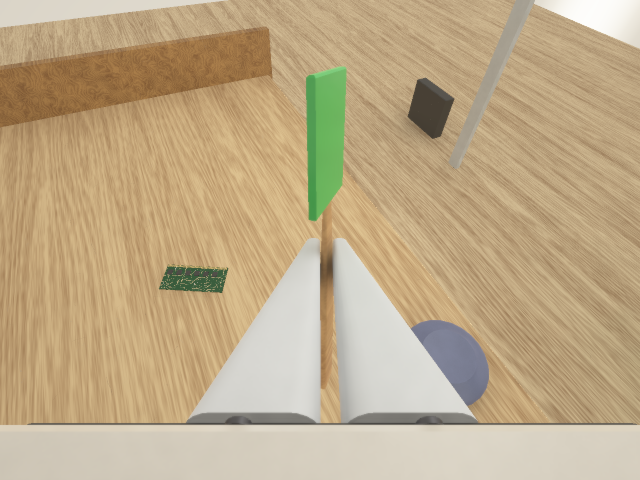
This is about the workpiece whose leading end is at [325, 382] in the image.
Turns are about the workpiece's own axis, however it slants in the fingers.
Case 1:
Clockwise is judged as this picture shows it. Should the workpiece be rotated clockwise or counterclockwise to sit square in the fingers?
Counterclockwise
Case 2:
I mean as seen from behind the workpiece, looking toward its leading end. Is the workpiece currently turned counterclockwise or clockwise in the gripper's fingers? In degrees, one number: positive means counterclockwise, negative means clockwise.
-18
